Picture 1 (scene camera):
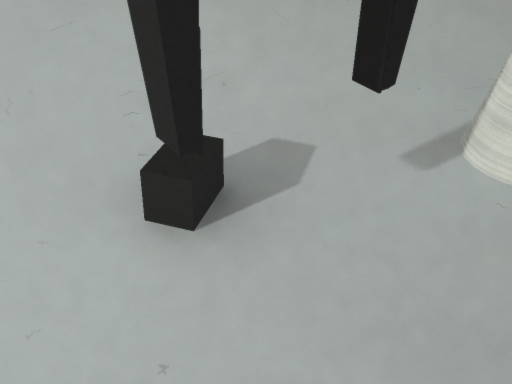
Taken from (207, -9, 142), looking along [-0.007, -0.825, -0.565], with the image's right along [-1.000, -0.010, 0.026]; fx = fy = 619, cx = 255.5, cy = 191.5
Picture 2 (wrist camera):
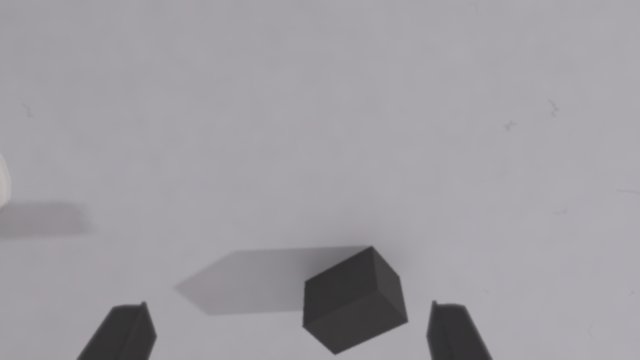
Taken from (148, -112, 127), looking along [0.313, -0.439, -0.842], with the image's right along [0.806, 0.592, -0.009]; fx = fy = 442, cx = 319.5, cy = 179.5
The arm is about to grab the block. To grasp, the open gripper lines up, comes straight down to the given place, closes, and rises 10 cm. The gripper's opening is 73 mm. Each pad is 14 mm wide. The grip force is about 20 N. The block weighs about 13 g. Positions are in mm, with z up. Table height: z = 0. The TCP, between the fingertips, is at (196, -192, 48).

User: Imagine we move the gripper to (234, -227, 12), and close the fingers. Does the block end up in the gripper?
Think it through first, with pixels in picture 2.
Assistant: Open fingertips: (234, 330) and (419, 330)
Their height above the table: 12 mm
Way in: clear.
The fingers overlap it by 11 mm from their tips.
They meet a corner or a slope.
That's too steep for friction to hold.
Answer: No

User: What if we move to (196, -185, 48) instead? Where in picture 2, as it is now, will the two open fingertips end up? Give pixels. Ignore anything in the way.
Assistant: (163, 305) and (447, 304)

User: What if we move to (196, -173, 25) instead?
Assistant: (206, 220) and (459, 218)

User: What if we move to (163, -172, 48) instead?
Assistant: (52, 209) and (383, 207)
